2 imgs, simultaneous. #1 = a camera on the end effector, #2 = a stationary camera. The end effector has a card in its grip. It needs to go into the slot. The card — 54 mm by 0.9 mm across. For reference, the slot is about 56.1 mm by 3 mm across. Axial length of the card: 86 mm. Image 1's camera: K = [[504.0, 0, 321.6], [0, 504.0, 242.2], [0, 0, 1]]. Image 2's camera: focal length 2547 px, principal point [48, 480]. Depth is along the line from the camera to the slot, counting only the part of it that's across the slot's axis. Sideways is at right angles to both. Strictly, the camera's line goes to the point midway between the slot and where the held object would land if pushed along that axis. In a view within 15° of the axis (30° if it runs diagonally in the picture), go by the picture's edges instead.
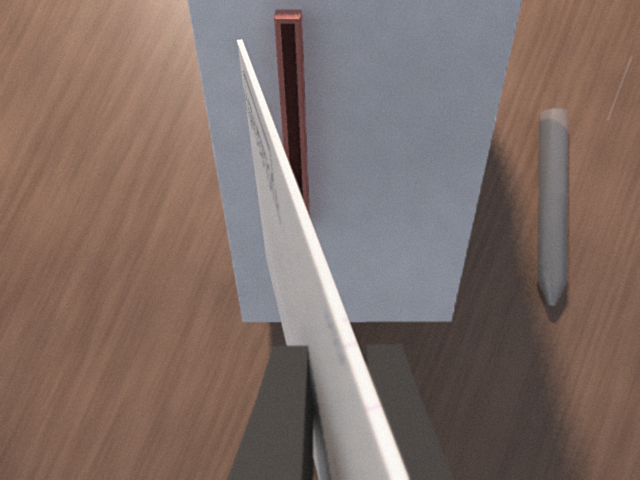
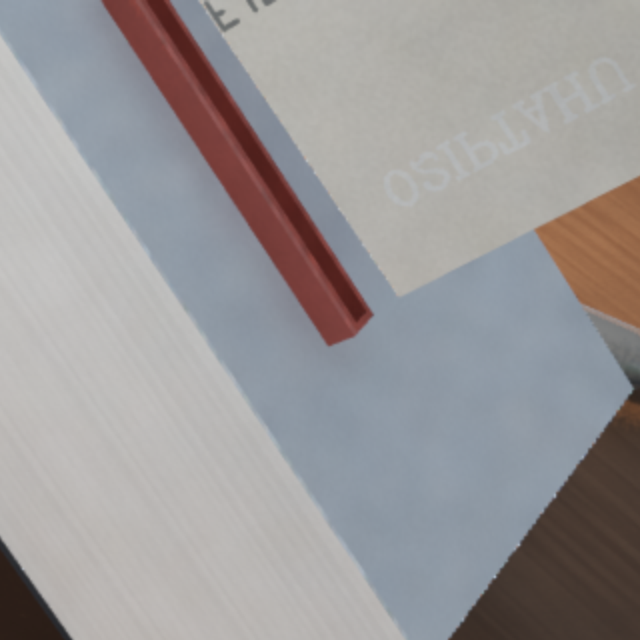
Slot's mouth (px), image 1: [294, 144]
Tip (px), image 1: [255, 165]
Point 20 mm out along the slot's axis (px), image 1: [289, 190]
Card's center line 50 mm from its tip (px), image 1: [302, 334]
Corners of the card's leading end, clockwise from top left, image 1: [238, 47], [242, 46], [269, 253], [265, 254]
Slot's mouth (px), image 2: [248, 143]
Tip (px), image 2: [283, 123]
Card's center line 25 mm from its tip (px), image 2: [447, 29]
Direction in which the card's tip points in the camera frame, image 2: [-0.74, 0.37, 0.57]
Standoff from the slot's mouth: 13 mm
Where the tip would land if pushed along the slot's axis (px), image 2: [210, 158]
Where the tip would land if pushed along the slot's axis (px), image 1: [262, 136]
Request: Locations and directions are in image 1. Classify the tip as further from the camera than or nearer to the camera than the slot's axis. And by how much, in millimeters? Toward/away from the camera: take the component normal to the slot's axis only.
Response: 0 mm
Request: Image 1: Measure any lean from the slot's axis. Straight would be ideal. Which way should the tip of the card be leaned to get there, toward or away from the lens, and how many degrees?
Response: Toward the lens, 4°
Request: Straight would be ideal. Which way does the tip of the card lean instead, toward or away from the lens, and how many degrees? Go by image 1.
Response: Away from the lens, 4°
